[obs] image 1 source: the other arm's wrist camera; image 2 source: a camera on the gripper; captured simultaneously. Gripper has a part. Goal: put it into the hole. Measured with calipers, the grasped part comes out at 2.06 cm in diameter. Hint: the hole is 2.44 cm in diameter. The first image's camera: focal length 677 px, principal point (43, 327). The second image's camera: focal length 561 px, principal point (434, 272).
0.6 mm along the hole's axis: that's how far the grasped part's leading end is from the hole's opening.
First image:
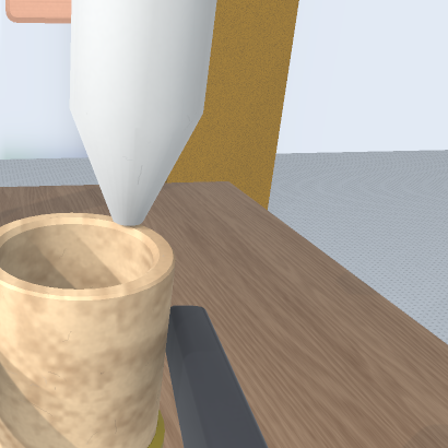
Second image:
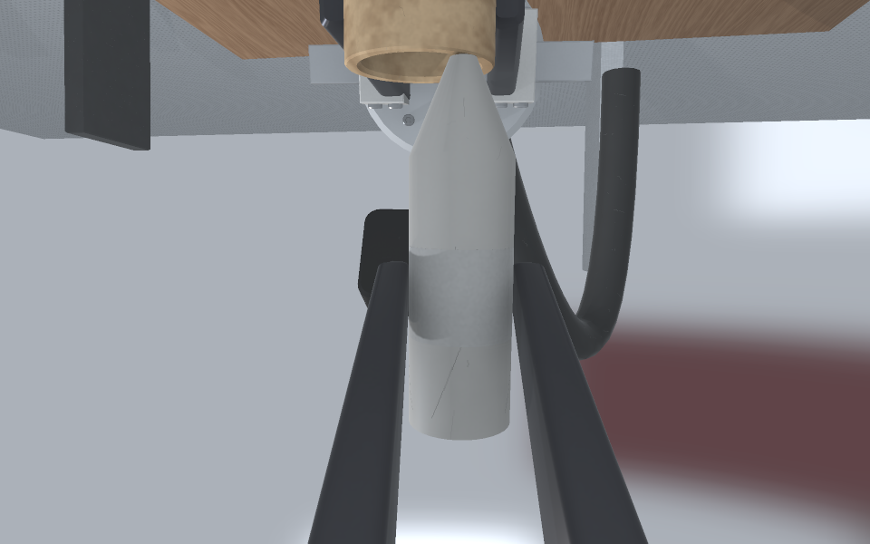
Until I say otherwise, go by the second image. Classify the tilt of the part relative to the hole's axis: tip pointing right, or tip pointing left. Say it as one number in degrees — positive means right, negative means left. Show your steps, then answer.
Tip at (463, 57)
50 mm back along its center line: (460, 317)
If it were straight, that would be at (460, 317)
The difference has a component of 0.0 px right
At about 5.01 px/mm, that's 0.0 / 5.01 = 0.0 mm
Its rear end leans asin(0.0 / 50) = 0° that way
=> 0

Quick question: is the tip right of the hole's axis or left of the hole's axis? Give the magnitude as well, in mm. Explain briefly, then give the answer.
Tip at (463, 57), hole at (419, 68)
Gap along the axis ≈ 0.6 mm
Pushed straight in, it lands at (463, 54)
Its miss has a component of 43.3 px right
Scale that way ≈ 5.04 px/mm
Offset = 43.3 / 5.04 = 8.6 mm
=> right, 8.6 mm

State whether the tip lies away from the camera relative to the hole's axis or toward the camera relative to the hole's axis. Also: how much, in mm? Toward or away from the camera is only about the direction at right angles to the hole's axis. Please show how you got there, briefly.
The second image: tip at (463, 57), hole at (419, 68)
The first image: tip at (127, 219), hole at (75, 249)
Let g be the gap along the axis, d the offset away from the second image's camera, and s the offset to the right in the second image
s ≈ 8.6 mm
In the second image it looks -2.0 mm out along the axis: 0.98 g + 0.22 d - 0.01 s = -2.0
In the first image it looks 5.2 mm out along the axis: 0.91 g - 0.42 d - 0.01 s = 5.2
Solving: g = 0.6 mm, d = -11.3 mm
=> toward, 11.3 mm
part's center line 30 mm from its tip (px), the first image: (141, 28)
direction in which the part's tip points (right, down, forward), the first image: [0.00, 0.85, 0.53]
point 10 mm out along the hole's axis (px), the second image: (419, 117)
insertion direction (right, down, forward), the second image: [0.01, -0.99, -0.12]
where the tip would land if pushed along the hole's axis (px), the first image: (127, 223)

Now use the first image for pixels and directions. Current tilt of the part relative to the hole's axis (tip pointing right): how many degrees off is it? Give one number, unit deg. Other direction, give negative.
0
